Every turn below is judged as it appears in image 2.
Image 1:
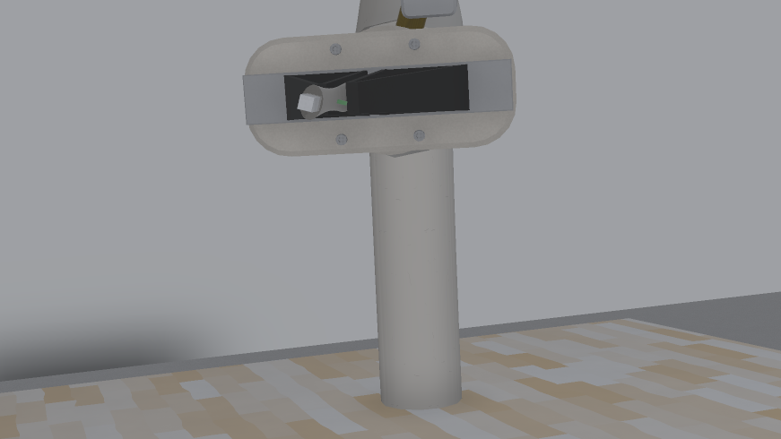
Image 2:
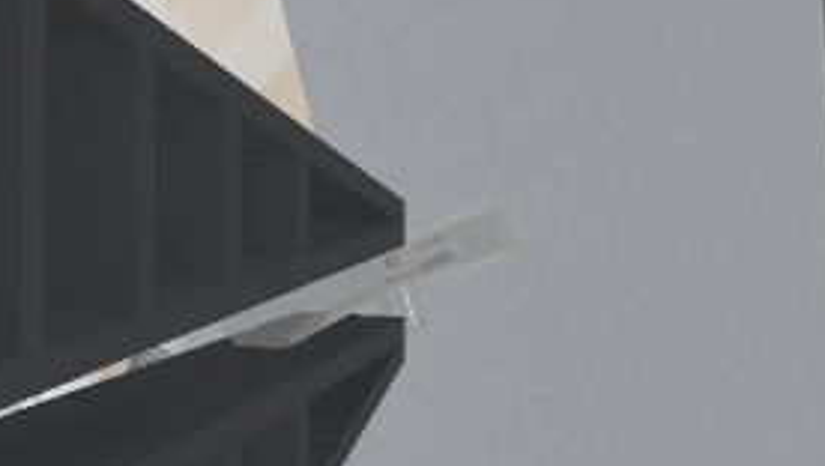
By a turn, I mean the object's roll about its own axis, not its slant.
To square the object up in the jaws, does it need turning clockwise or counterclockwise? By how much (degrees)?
clockwise, 17°
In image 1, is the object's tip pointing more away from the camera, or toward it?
toward
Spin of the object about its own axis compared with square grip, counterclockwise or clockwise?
counterclockwise
